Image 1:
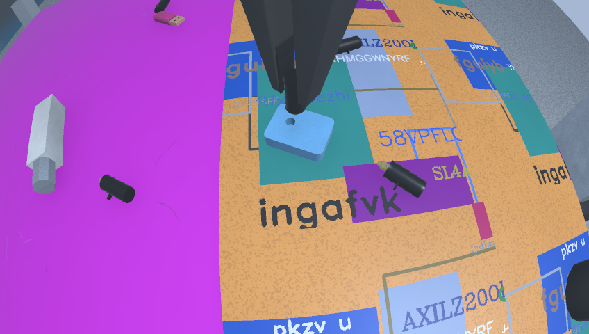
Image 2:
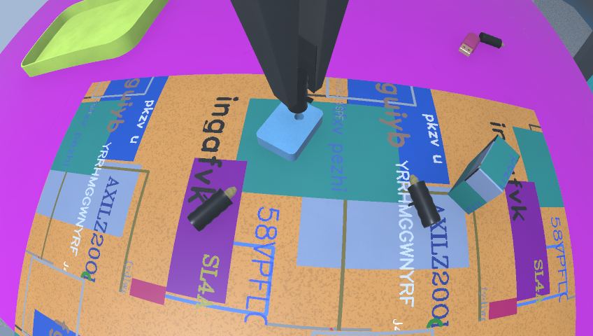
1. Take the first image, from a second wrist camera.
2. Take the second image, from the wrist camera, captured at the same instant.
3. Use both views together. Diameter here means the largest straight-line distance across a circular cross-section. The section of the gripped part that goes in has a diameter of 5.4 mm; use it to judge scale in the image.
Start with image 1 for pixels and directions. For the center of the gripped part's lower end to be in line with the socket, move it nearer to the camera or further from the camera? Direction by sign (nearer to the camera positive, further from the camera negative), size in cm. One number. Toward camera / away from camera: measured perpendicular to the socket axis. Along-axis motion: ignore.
-0.03
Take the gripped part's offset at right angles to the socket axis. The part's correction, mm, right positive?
-3.5 mm
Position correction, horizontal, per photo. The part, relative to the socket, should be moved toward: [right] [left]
Left
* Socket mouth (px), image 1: (290, 121)
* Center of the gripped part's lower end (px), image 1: (295, 113)
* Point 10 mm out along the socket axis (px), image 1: (289, 111)
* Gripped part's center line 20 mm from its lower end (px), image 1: (295, 91)
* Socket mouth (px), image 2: (299, 116)
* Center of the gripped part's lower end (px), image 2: (297, 112)
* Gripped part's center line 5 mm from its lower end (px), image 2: (297, 107)
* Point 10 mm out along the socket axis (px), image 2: (298, 106)
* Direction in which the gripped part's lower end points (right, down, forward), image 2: [0.02, 0.45, 0.89]
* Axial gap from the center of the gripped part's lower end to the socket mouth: 0.83 cm
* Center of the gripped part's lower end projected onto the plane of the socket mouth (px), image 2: (297, 120)
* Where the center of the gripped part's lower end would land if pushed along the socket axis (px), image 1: (295, 121)
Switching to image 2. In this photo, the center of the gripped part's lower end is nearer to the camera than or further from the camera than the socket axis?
Nearer
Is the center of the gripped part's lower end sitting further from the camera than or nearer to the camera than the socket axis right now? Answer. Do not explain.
Nearer
